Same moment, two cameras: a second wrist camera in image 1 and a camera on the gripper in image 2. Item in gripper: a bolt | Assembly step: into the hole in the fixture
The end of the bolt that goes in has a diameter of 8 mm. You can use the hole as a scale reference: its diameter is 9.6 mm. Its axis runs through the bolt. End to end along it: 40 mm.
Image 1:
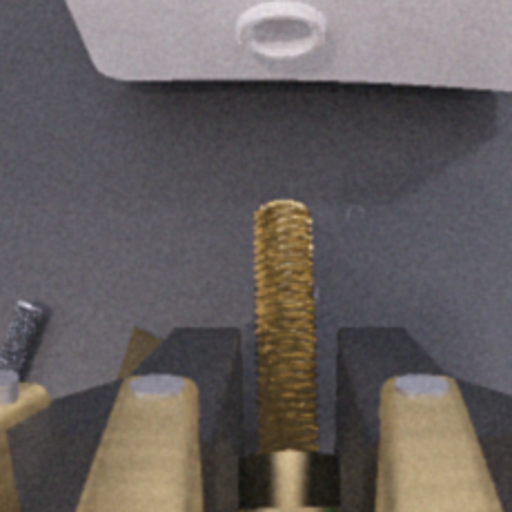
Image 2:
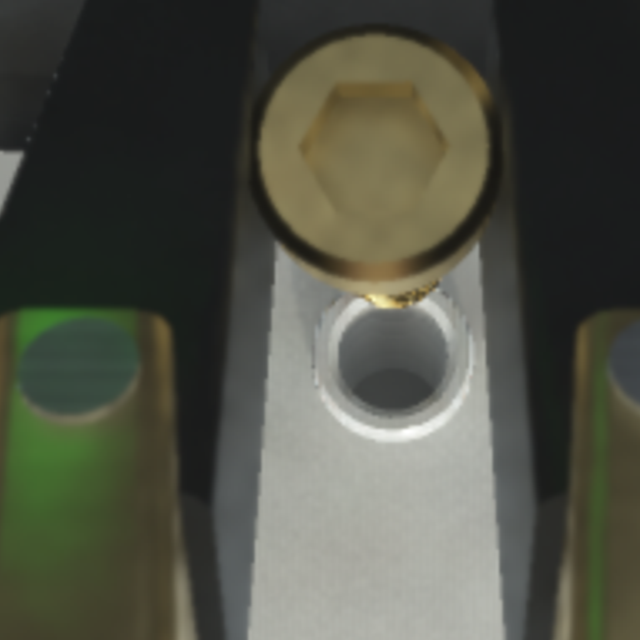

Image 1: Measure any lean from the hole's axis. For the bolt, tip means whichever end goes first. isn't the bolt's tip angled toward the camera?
no

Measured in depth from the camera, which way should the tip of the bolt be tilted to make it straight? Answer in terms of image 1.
Toward the camera

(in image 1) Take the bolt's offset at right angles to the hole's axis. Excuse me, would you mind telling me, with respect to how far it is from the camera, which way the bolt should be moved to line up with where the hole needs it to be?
Farther from the camera

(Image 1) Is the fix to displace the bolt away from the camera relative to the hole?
Yes
